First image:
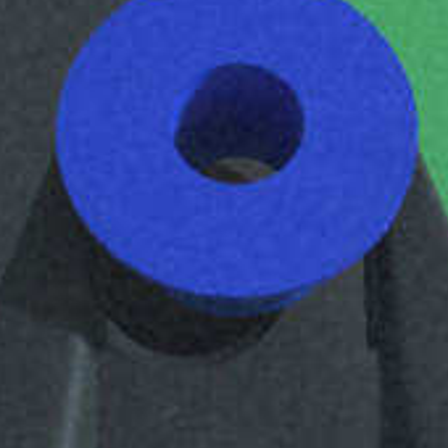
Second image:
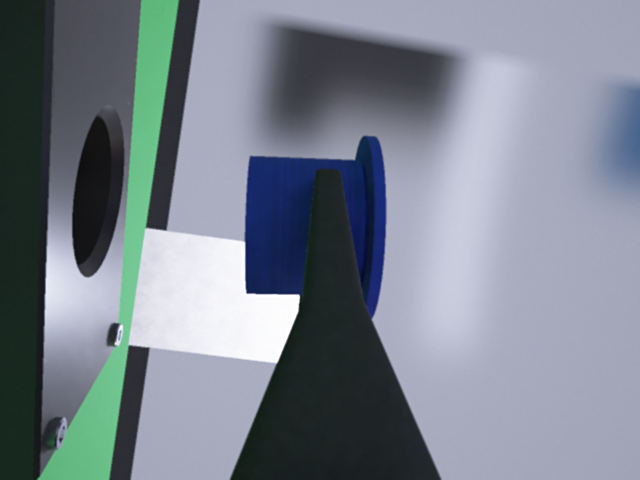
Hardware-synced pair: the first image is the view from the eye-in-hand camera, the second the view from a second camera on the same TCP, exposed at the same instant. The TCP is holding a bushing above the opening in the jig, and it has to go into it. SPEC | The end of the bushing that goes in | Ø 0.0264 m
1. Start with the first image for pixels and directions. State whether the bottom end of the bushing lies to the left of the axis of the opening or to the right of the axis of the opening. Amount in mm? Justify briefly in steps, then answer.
Leading end at (237, 208), opening at (185, 260)
Gap along the axis ≈ 26.5 mm
Pushed straight in, it lands at (223, 260)
Its miss has a component of 38.0 px to the right
Scale that way ≈ 7.06 px/mm
Offset = 38.0 / 7.06 = 5.4 mm
Final answer: 5.4 mm right
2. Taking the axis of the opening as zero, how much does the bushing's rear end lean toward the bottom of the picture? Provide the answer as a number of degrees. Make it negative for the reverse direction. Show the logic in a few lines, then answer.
Leading end at (237, 208)
20 mm back along its center line: (237, 136)
If it were straight, that would be at (251, 153)
The difference has a component of 16.8 px toward the top of the picture
At about 9.35 px/mm, that's 16.8 / 9.35 = 1.8 mm
Its rear end leans asin(1.8 / 20) = 5° that way, so its leading end points toward the bottom of the picture
Final answer: -5
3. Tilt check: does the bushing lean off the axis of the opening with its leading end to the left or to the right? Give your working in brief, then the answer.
Leading end at (237, 208)
20 mm back along its center line: (237, 136)
If it were straight, that would be at (251, 153)
The difference has a component of 13.9 px to the left
At about 9.89 px/mm, that's 13.9 / 9.89 = 1.4 mm
Its rear end leans asin(1.4 / 20) = 4° that way, so its leading end points to the right
Final answer: Right
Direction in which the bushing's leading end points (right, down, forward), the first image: [0.00, 0.39, 0.92]
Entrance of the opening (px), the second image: (101, 192)
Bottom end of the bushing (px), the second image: (248, 225)
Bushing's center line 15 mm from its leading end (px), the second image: (326, 227)
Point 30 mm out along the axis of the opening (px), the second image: (268, 216)
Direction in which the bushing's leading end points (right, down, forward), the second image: [-1.00, -0.03, -0.07]
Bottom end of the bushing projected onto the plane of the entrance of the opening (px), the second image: (107, 205)
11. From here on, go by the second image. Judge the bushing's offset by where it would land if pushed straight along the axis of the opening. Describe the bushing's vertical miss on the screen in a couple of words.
Too far down
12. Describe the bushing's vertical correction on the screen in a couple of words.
Move it up
